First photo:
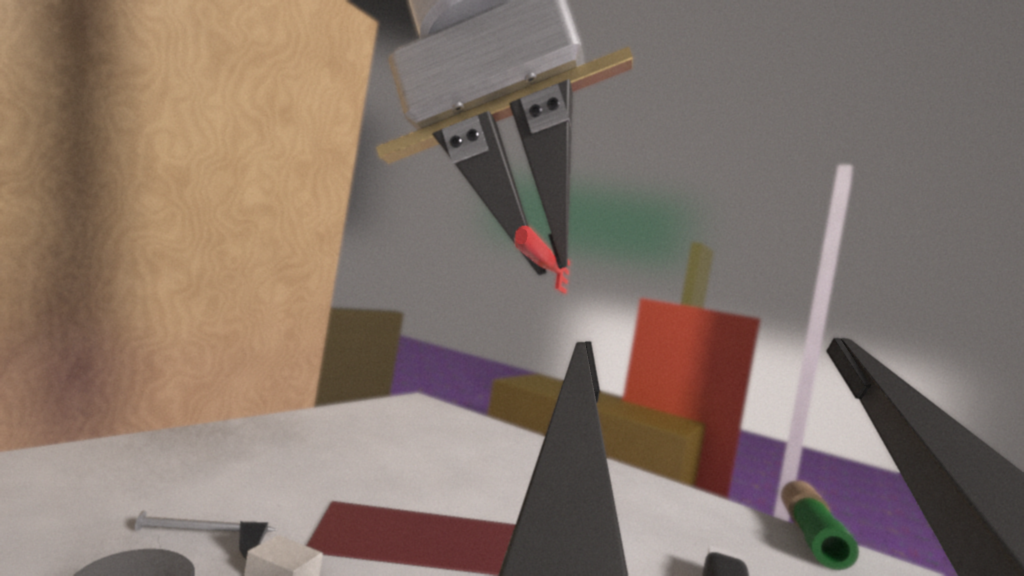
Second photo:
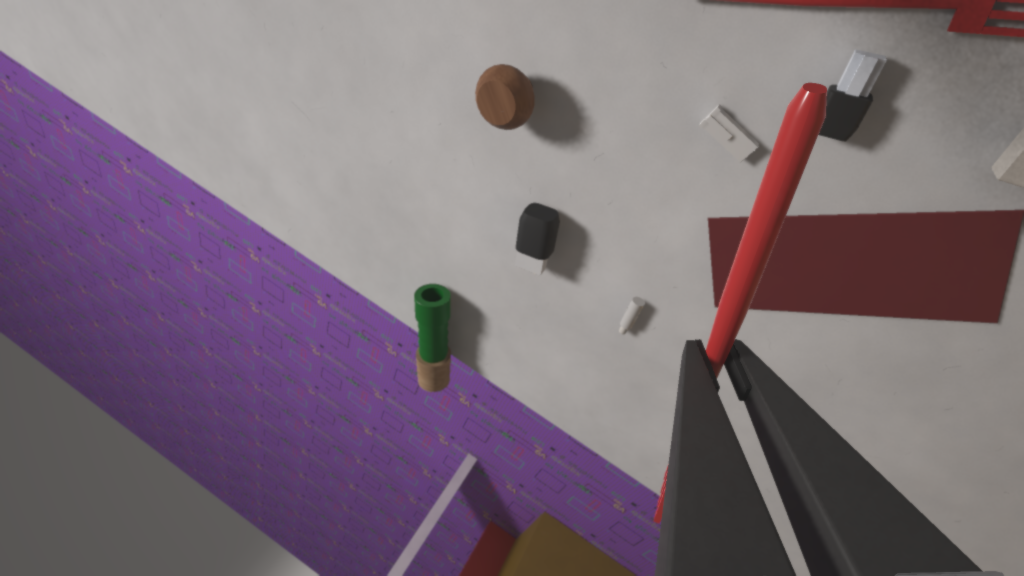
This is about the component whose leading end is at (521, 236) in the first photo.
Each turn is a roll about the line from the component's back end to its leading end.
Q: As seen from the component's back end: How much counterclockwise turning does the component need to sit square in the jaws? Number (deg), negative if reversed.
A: -25
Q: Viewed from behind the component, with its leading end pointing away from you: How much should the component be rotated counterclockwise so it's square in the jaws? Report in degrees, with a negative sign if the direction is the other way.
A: -25
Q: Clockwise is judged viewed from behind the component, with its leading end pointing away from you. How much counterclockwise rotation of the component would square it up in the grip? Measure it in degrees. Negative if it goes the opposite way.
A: -25
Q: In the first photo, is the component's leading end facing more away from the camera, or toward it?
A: toward
